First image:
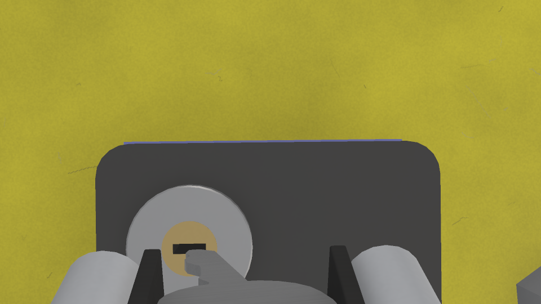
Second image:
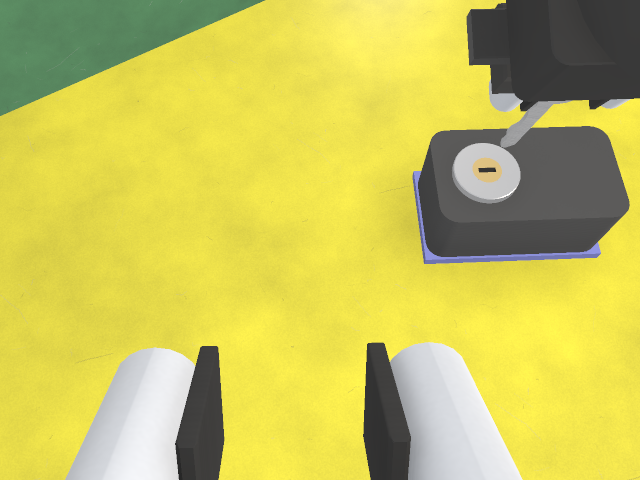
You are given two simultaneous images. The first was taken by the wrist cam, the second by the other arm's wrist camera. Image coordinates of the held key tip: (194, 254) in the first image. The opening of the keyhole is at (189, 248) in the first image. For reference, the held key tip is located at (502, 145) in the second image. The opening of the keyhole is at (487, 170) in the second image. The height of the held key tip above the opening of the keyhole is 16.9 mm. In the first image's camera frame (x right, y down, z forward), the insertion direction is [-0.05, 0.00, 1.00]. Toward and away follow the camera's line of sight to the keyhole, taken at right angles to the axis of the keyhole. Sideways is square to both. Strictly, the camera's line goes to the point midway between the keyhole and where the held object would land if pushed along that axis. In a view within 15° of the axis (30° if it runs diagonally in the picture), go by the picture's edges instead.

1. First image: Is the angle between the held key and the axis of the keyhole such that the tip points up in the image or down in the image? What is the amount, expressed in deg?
0°
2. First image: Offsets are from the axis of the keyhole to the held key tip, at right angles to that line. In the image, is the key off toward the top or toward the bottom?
Top
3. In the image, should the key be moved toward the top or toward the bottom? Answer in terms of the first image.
Bottom
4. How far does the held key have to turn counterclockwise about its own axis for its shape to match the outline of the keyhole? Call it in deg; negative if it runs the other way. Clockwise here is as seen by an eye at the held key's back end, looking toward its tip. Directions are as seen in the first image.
0
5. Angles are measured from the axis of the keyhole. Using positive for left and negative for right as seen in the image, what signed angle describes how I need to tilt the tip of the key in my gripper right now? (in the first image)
-15°
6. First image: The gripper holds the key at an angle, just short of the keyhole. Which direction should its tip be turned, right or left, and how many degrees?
Right, 15 degrees
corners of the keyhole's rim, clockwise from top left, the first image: (172, 243), (205, 243), (206, 253), (172, 254)
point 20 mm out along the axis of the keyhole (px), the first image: (179, 266)
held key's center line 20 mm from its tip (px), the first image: (212, 275)
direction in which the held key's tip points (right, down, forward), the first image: [-0.30, -0.01, 0.95]
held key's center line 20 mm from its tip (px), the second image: (528, 117)
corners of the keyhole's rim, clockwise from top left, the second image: (478, 168), (495, 167), (496, 172), (478, 172)
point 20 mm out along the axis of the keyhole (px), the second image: (499, 144)
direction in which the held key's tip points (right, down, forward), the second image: [-0.26, 0.43, 0.86]
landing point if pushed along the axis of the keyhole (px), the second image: (492, 166)
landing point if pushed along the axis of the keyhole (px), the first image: (200, 241)
